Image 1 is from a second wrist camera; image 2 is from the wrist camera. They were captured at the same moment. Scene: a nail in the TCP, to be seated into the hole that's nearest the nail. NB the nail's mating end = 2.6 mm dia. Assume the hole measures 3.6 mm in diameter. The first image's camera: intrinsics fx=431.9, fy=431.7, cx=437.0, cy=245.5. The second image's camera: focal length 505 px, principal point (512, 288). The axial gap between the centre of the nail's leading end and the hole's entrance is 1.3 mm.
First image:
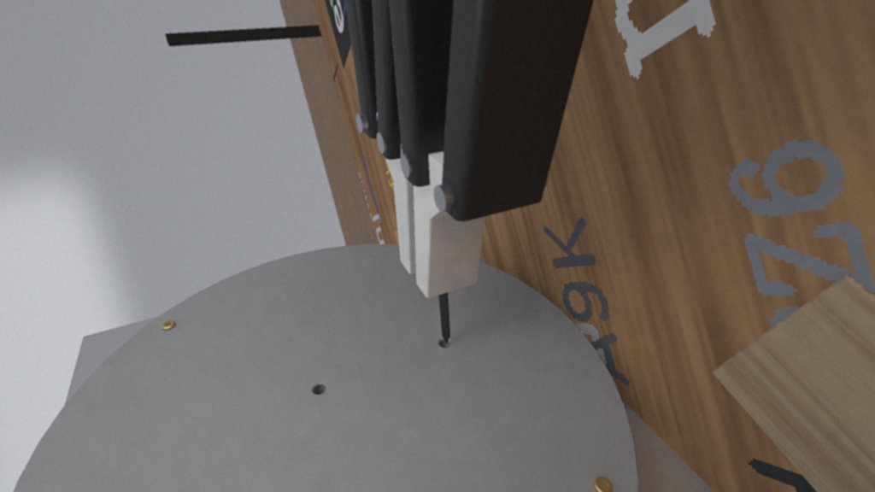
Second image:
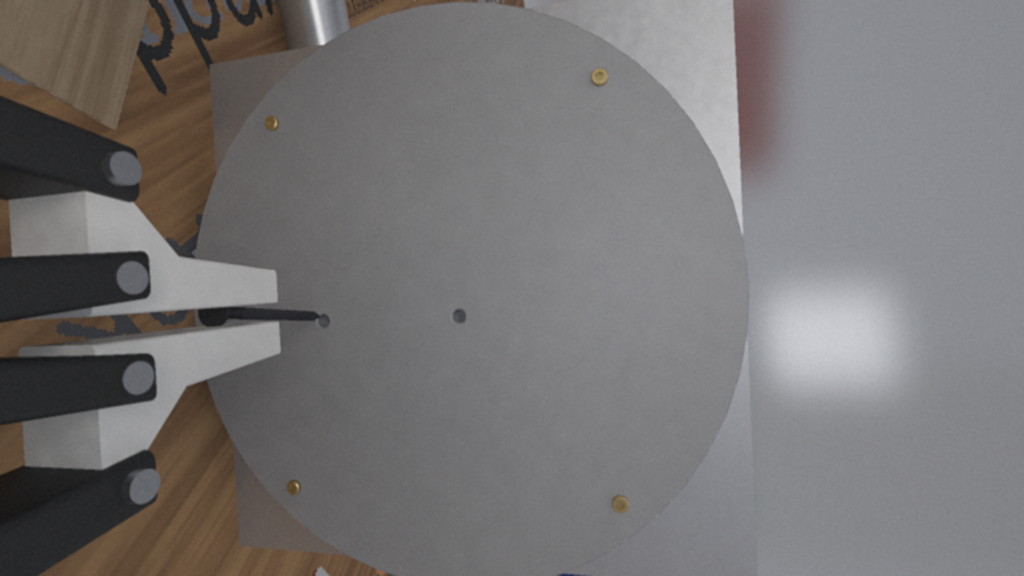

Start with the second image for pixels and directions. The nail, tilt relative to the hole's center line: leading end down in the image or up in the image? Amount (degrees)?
Down, 5°
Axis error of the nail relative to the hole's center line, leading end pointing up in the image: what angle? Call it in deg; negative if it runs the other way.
-5
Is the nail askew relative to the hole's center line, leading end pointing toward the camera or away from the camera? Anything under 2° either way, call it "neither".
Away
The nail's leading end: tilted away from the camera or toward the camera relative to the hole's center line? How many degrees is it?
Away, 7°
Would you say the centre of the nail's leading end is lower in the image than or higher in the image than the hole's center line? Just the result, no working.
Higher
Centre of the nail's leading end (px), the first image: (446, 343)
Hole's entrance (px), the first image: (445, 342)
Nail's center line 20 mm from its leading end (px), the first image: (443, 298)
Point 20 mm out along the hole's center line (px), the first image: (445, 292)
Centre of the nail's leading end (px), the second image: (320, 316)
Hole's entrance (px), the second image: (322, 321)
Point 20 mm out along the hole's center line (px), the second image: (271, 329)
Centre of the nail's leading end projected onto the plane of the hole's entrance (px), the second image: (322, 316)
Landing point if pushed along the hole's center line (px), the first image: (446, 346)
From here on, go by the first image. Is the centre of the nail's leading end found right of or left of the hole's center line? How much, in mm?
Right, 0.5 mm
